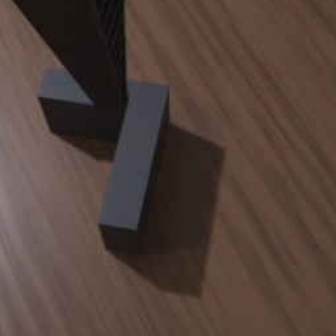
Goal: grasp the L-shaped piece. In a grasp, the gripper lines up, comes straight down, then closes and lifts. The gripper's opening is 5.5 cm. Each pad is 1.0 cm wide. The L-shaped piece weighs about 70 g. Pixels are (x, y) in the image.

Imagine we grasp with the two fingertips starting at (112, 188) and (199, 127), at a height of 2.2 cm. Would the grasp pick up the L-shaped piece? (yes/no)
no
